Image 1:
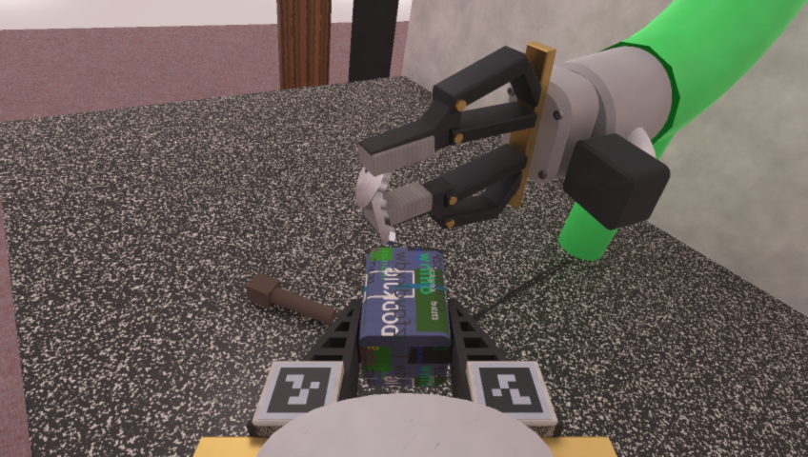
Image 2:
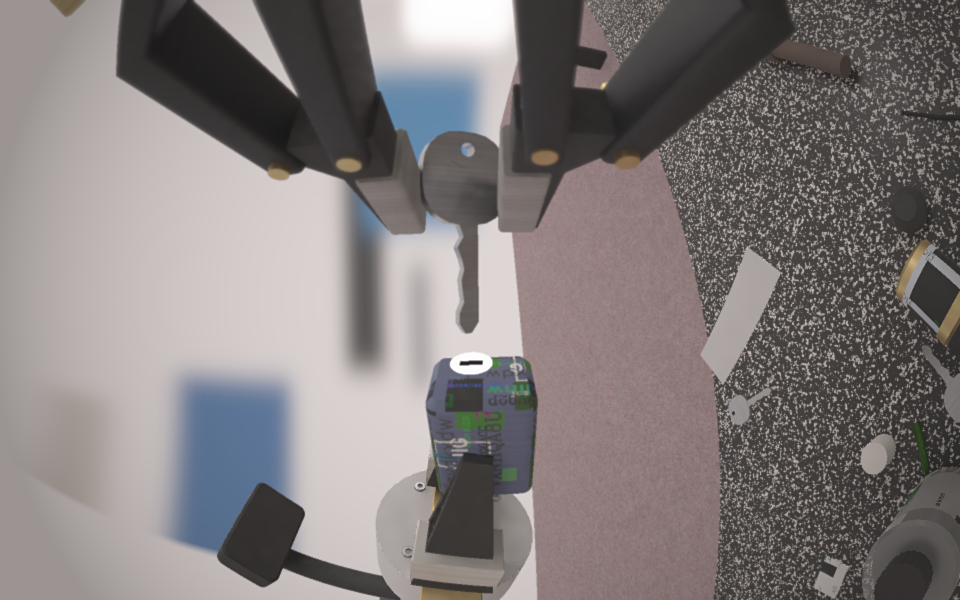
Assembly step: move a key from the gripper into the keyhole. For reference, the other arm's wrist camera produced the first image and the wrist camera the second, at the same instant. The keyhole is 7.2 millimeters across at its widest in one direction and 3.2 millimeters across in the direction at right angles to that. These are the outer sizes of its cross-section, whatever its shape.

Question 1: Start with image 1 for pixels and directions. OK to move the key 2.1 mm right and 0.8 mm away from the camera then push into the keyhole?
No. That move goes the wrong way. Tilt the key's rear end 12.3° right and 2.1° toward the camera, pivoting on its tip. Turn it 31.2° clockwise, as seen from its rear end. Shift the key 2.1 mm left and 0.8 mm away from the camera. Then slide it straight in.
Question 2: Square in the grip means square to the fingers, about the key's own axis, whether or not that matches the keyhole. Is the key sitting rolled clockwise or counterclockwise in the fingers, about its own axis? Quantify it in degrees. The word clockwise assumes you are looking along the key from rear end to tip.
counterclockwise, 31.4°
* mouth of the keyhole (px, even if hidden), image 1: [384, 265]
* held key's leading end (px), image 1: [390, 242]
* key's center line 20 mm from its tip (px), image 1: [381, 210]
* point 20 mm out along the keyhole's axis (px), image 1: [385, 228]
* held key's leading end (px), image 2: [466, 332]
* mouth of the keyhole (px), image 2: [471, 363]
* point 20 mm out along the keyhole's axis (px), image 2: [467, 300]
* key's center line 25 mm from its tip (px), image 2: [465, 242]
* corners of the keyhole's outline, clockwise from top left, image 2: [459, 360], [483, 360], [483, 365], [458, 366]
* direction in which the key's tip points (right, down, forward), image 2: [0.01, 0.99, 0.14]
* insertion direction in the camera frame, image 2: [0.03, 0.94, 0.35]
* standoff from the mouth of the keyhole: 11.2 mm
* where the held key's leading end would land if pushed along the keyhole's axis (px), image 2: [468, 366]
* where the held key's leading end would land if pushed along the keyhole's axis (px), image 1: [389, 264]
